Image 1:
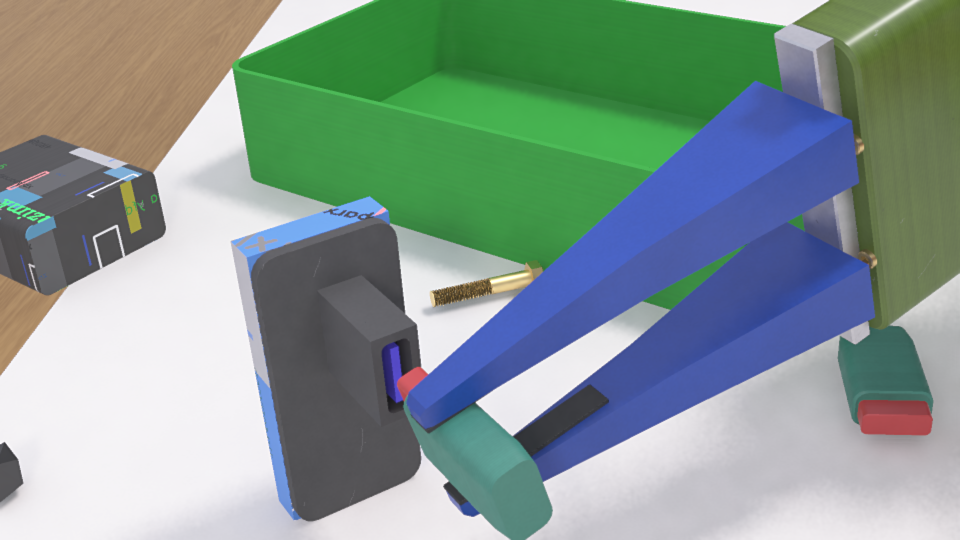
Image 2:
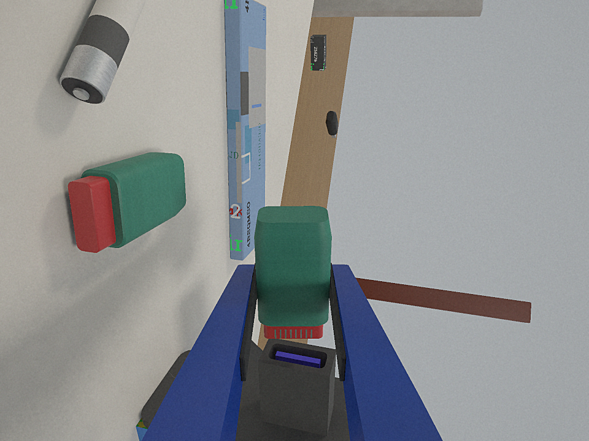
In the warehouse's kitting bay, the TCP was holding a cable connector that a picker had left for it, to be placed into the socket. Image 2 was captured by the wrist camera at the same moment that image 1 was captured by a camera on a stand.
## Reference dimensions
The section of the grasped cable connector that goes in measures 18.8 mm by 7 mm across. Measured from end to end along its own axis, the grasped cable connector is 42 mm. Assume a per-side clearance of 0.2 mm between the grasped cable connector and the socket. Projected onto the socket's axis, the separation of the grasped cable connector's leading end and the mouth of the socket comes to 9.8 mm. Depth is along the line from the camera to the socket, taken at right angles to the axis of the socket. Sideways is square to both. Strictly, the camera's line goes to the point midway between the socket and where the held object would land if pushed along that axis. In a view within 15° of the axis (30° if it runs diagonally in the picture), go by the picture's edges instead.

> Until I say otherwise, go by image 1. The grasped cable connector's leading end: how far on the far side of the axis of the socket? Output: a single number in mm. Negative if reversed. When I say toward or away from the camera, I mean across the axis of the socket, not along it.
1.3

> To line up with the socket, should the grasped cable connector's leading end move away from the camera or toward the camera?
toward

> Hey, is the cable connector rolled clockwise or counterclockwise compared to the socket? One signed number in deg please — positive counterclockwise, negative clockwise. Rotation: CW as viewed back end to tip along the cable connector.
15

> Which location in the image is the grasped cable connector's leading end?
[420, 401]

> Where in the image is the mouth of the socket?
[398, 376]

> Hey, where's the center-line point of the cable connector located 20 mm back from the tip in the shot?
[465, 446]

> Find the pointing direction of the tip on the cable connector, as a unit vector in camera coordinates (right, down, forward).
[-0.53, -0.40, 0.75]

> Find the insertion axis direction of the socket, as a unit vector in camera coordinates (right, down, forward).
[-0.53, -0.40, 0.75]

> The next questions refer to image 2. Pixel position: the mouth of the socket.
[297, 355]

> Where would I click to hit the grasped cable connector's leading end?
[293, 331]

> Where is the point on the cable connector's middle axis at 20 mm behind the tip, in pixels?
[293, 280]

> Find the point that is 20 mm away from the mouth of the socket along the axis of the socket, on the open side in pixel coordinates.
[297, 307]

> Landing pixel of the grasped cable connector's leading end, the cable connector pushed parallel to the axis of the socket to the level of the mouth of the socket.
[293, 354]

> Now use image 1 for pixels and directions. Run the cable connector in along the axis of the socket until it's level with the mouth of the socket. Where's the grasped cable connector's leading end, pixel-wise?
[399, 381]
